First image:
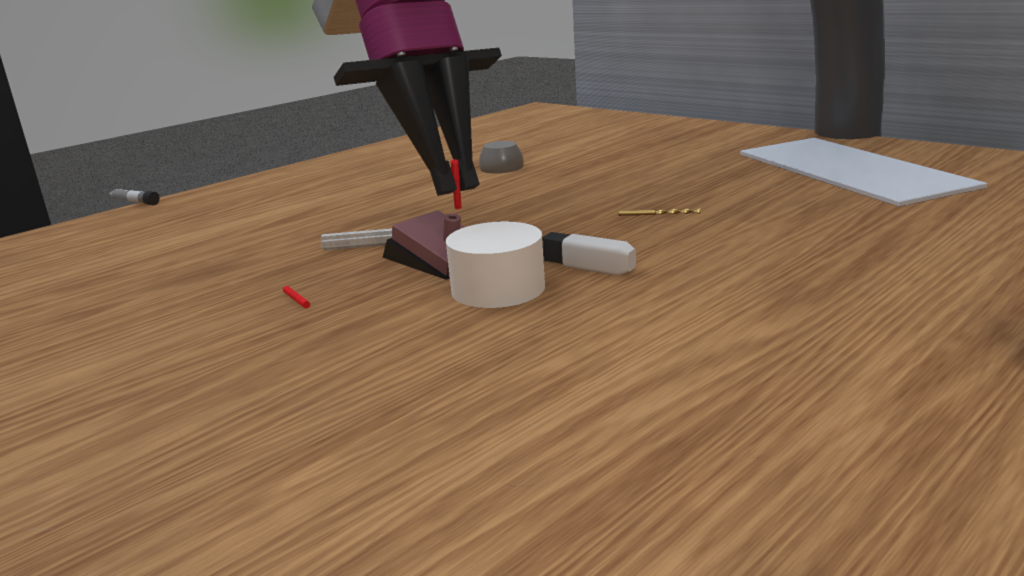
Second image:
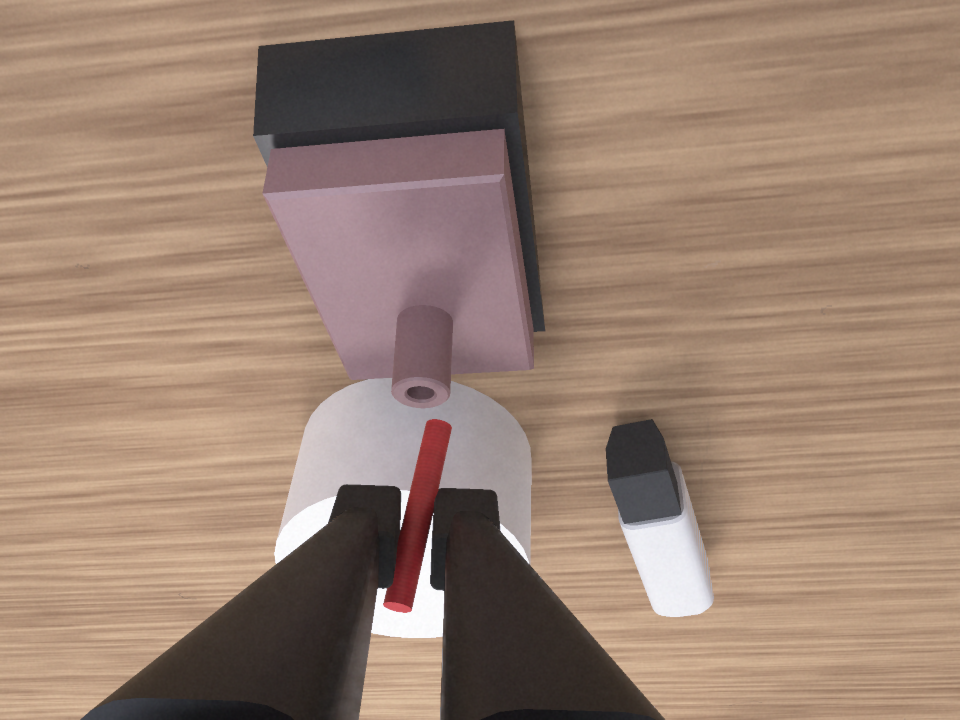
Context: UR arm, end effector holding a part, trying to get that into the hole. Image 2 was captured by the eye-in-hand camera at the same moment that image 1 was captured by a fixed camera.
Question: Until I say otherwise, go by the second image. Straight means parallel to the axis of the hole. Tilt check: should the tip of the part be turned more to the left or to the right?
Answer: left
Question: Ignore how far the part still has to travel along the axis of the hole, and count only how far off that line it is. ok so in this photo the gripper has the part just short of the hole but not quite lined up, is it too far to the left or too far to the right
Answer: too far to the right
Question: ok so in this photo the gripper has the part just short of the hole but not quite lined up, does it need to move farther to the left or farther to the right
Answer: farther to the left
